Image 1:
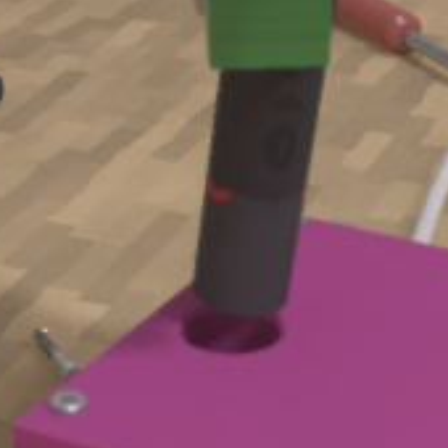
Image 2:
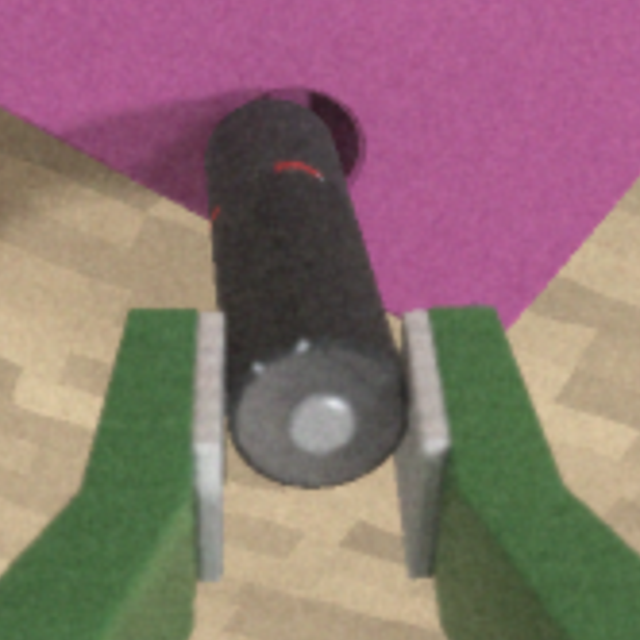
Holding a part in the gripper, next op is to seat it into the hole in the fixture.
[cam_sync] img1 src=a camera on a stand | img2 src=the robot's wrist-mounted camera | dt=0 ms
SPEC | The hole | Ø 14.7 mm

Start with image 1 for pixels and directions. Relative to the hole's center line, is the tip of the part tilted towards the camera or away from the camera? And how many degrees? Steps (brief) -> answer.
If it were straight, the part would be seen about 64° from end-on
It's seen about 61° from end-on
Its back end leans 64 - 61 = 3° towards the camera, so its tip points away from the camera
Answer: 3 deg away
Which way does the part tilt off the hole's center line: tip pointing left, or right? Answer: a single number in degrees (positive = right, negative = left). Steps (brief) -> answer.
Tip at (239, 293)
30 mm back along its center line: (267, 104)
If it were straight, that would be at (242, 97)
The difference has a component of 24.7 px right
At about 7.25 px/mm, that's 24.7 / 7.25 = 3.4 mm
Its back end leans asin(3.4 / 30) = 7° that way, so its tip points left
Answer: -7
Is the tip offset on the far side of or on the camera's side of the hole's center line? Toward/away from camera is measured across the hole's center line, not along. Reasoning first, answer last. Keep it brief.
Image 1: tip at (239, 293), hole at (230, 328)
Image 2: tip at (270, 158), hole at (294, 151)
Let g be the gap along the axis, d the offset away from image 1's camera, and s the offset to the right in image 1
s ≈ 1.2 mm
In image 1 it looks 5.1 mm out along the axis: 0.89 g + 0.46 d = 5.1
In image 2 it looks -2.7 mm across the axis (right is positive): -0.99 d + 0.17 s = -2.7
Solving: g = 4.2 mm, d = 2.9 mm
Answer: Far side
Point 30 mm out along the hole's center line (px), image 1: (233, 134)
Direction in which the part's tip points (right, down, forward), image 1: [-0.16, 0.80, 0.58]
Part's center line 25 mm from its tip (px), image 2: (291, 266)
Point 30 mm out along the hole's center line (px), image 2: (303, 309)
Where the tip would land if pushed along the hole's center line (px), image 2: (269, 139)
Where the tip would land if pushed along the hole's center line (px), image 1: (239, 319)
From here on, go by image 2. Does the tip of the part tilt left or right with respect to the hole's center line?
Left
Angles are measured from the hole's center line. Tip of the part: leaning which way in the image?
Left
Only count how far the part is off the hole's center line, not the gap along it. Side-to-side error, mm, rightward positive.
-2.7 mm
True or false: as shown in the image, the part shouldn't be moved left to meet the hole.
True
